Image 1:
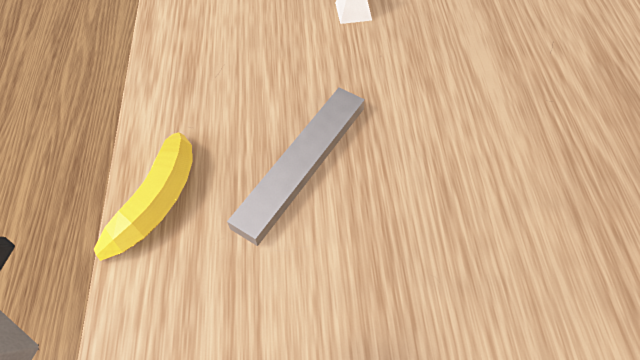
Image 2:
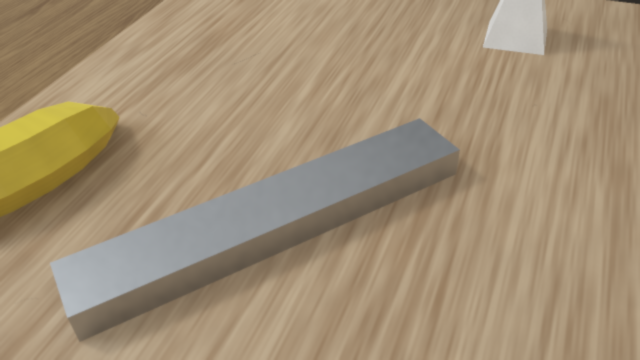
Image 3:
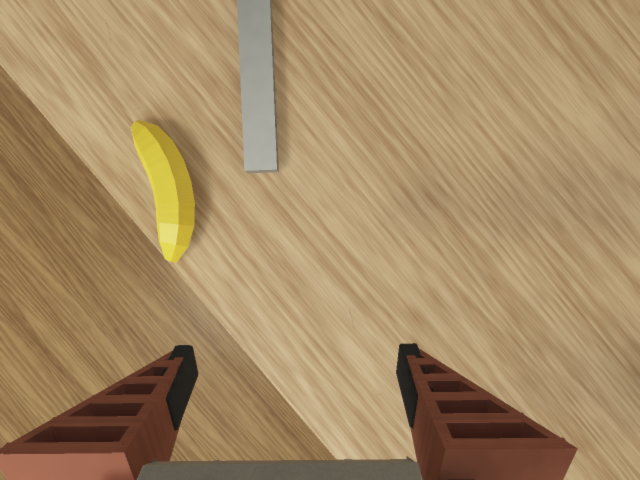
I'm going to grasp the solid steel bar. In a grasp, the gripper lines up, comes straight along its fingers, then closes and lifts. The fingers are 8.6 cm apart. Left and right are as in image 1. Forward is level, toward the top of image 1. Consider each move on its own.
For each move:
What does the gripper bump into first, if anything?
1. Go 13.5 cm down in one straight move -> Nothing
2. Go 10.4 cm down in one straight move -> Nothing
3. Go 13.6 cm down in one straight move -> Nothing
